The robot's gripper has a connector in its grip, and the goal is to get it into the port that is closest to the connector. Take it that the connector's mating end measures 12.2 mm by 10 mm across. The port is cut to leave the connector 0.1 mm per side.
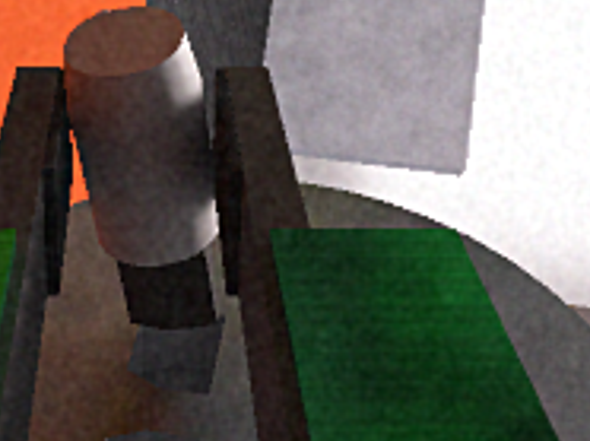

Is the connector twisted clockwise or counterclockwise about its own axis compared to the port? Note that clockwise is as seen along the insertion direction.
Counterclockwise
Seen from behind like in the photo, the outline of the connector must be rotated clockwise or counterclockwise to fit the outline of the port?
clockwise
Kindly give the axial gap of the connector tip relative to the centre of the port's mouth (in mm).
8.2 mm
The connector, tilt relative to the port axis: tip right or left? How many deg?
Right, 9°
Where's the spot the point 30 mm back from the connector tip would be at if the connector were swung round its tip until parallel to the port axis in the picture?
(177, 89)
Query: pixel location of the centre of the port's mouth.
(175, 348)
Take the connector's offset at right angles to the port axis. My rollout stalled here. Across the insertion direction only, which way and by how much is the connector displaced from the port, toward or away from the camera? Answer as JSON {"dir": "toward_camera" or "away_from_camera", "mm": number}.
{"dir": "away_from_camera", "mm": 1.3}
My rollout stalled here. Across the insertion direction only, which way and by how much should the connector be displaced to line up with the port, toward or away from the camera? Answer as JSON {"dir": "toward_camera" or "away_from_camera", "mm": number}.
{"dir": "toward_camera", "mm": 1.3}
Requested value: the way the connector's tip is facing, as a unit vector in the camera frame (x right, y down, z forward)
[0.14, 0.80, 0.59]
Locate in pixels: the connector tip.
(173, 293)
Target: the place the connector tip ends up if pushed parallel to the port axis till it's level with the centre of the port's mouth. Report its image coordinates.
(172, 339)
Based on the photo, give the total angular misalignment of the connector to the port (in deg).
9°
